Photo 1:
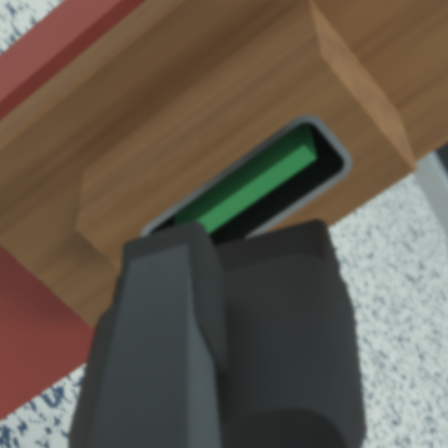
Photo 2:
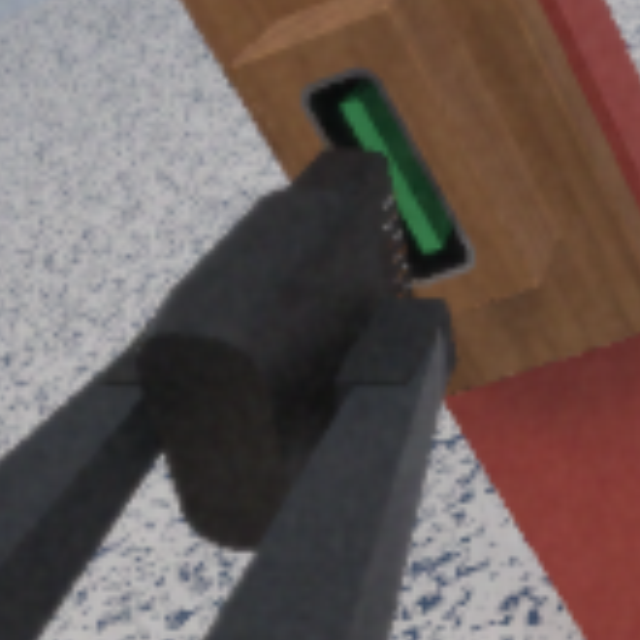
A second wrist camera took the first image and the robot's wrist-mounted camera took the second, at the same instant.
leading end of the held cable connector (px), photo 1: (227, 273)
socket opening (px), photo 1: (243, 201)
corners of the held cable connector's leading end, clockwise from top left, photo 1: (113, 273), (324, 214), (343, 274), (137, 328)
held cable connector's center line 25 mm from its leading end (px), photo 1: (217, 402)
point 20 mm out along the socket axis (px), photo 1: (251, 296)
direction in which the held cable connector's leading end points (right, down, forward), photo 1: [0.07, -0.55, 0.83]
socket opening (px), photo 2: (390, 181)
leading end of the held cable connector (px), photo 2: (373, 252)
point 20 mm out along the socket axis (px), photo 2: (339, 259)
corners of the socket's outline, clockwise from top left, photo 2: (302, 94), (367, 70), (474, 262), (412, 283)
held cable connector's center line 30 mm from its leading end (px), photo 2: (252, 407)
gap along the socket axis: 12.7 mm
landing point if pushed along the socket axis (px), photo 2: (403, 203)
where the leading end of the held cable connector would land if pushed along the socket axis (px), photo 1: (224, 215)

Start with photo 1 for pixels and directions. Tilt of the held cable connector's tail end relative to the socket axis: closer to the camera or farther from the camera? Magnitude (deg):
closer, 5.1°

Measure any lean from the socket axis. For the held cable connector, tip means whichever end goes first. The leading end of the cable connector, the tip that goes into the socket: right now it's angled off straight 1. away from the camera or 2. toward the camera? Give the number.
1

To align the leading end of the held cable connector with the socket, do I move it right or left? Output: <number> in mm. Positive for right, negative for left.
2.5

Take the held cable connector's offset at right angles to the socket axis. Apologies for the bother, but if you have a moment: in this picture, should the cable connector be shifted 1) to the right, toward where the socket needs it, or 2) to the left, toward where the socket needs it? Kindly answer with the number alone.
1

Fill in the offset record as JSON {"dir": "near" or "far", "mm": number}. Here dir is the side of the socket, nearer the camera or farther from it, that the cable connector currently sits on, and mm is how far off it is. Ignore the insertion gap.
{"dir": "far", "mm": 1.8}

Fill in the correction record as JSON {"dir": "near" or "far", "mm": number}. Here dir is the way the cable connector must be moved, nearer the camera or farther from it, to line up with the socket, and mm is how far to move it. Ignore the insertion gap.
{"dir": "near", "mm": 1.8}

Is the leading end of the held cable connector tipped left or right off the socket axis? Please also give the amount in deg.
right, 3.6°

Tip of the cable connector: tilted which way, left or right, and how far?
3.6° to the right

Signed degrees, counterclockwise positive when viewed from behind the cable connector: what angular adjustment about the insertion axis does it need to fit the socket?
+20.1

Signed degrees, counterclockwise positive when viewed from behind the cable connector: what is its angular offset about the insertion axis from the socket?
-20.1

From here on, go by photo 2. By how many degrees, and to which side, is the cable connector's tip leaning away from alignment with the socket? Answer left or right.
5.9 degrees, right

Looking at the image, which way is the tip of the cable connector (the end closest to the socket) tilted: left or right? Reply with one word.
right
